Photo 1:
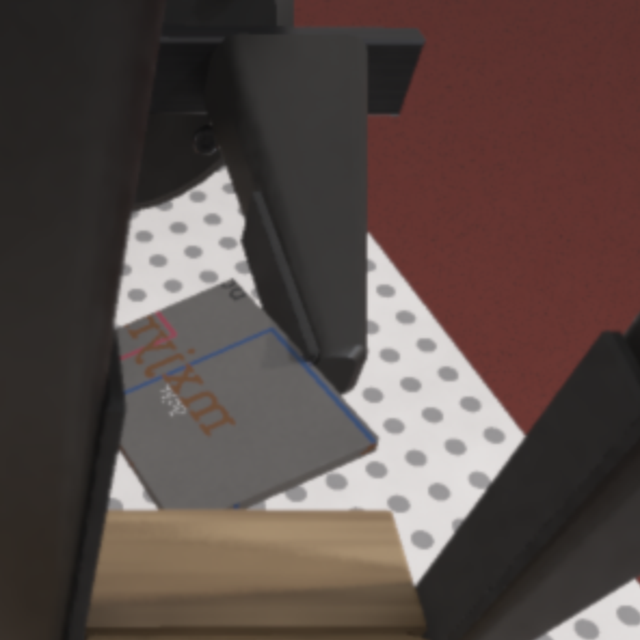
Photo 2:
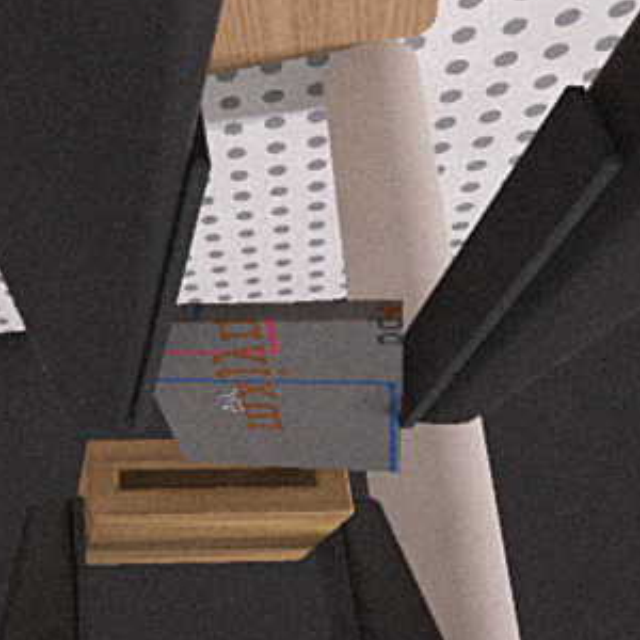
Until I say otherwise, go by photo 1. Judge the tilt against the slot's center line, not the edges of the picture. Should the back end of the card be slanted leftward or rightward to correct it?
It should be slanted rightward.
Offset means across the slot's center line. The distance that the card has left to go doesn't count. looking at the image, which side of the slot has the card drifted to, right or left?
right
